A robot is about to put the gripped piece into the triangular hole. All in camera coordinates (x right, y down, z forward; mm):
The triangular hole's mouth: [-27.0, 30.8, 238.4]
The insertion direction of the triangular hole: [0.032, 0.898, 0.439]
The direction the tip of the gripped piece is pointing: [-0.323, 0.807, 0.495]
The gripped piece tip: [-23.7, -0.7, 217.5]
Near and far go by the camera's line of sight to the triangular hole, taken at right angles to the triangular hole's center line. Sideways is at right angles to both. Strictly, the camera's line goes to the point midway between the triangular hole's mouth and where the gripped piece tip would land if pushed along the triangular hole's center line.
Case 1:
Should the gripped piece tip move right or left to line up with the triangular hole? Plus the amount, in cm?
left, 0.4 cm

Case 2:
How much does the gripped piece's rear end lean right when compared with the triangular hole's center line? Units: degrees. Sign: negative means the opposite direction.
20

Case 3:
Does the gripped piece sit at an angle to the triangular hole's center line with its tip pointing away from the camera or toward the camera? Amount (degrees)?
away, 9°

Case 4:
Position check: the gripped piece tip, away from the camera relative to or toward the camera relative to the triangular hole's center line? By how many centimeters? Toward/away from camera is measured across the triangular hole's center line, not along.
toward, 0.6 cm
